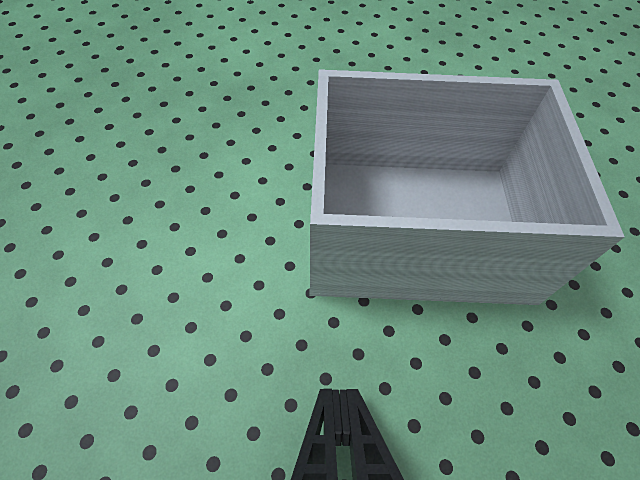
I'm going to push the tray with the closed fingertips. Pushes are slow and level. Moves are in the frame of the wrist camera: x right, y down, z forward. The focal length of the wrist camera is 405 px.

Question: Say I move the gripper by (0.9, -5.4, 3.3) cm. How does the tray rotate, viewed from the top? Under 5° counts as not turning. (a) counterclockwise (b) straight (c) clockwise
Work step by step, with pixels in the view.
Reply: The push goes from (338, 395) to (356, 241).
In the view, it goes mostly up.
The center of mass is at (428, 197). Projected to the push's height, it's at (420, 216).
The push's line passes left of the center of mass.
Pushing up, left of the center of mass, turns it clockwise.
Answer: c

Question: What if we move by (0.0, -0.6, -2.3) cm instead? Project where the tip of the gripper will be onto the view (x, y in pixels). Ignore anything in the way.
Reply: (342, 405)

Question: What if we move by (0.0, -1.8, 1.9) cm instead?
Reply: (336, 332)

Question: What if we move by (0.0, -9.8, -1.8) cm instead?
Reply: (341, 98)

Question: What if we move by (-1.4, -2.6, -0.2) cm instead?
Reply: (299, 323)
